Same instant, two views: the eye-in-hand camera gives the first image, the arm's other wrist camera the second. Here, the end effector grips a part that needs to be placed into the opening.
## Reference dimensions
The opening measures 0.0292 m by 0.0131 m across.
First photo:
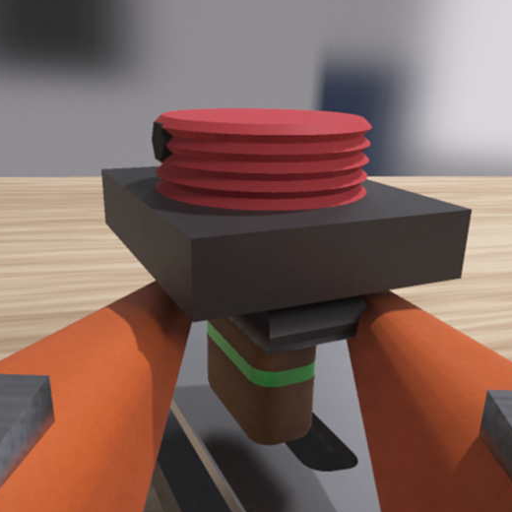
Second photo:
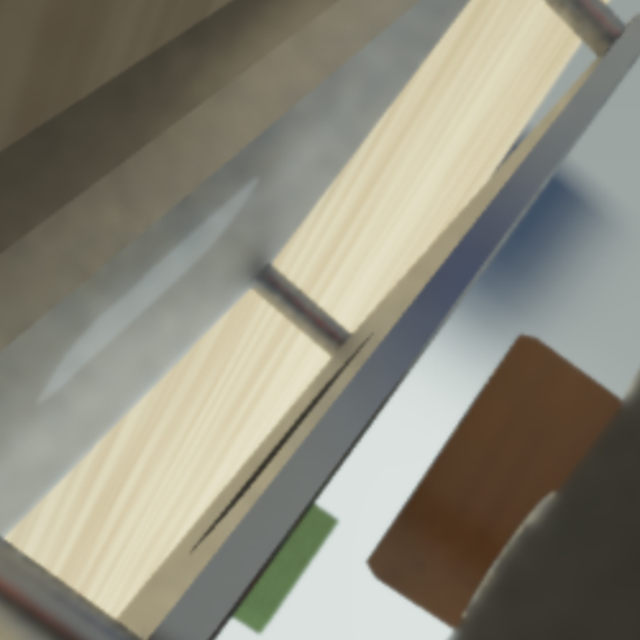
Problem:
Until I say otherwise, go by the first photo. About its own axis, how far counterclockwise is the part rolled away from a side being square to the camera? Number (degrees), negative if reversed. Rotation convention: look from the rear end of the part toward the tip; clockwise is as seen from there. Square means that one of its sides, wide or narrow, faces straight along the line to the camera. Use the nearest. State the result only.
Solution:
26
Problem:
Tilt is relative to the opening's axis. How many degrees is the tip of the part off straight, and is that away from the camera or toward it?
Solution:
5°, away from the camera
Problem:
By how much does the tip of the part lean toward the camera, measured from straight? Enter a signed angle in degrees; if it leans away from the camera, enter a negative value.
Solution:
-5°
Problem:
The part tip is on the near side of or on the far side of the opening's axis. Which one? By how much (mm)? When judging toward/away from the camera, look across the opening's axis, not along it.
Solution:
Near side, 6.7 mm
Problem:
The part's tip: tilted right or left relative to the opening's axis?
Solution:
Right
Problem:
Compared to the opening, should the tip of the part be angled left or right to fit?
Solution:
Left.
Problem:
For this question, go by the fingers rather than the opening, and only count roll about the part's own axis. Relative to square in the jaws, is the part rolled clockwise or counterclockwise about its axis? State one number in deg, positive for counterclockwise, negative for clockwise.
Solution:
27
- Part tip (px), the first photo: (255, 404)
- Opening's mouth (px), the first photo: (303, 430)
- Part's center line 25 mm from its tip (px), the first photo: (258, 289)
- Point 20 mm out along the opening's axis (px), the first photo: (320, 345)
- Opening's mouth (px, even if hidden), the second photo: (313, 458)
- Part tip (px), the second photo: (446, 442)
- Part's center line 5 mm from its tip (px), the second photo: (493, 474)
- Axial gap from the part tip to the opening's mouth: 7.3 mm
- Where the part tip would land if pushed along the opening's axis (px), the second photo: (382, 387)
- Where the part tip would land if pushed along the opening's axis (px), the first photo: (250, 436)
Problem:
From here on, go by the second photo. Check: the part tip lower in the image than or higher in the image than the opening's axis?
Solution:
Higher
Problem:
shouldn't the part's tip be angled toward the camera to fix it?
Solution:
yes
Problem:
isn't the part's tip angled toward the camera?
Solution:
no
